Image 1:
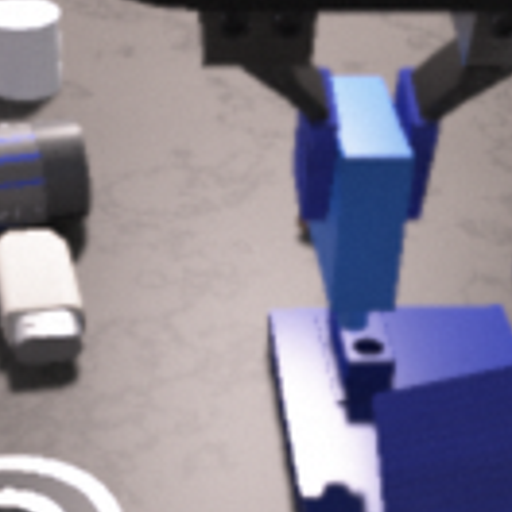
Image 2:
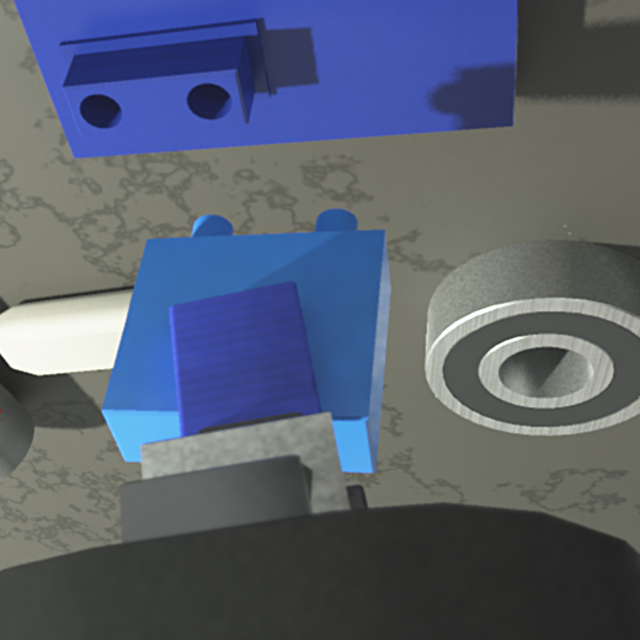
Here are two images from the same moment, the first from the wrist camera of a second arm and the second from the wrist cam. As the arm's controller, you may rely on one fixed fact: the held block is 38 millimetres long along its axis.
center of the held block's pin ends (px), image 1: [345, 300]
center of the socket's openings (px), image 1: [361, 323]
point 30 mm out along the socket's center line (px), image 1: [375, 198]
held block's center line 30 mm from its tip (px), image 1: [359, 157]
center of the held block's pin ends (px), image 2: [274, 223]
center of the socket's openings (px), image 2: [153, 106]
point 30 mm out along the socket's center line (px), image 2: [113, 246]
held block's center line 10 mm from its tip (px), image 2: [265, 274]
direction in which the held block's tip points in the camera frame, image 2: [0.24, -0.80, 0.56]
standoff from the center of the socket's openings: 18.8 mm
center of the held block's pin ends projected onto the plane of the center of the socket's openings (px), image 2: [289, 136]
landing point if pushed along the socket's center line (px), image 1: [338, 378]
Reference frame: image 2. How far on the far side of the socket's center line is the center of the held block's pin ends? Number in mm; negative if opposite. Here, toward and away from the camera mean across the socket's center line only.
0.4
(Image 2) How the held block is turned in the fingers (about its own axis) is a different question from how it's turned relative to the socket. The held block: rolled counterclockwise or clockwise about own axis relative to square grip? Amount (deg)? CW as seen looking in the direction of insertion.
0°
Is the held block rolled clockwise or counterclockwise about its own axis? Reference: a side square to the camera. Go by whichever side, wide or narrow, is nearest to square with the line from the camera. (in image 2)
counterclockwise
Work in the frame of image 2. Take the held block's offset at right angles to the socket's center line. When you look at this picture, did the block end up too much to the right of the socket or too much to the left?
right
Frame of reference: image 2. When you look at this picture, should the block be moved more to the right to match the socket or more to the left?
left
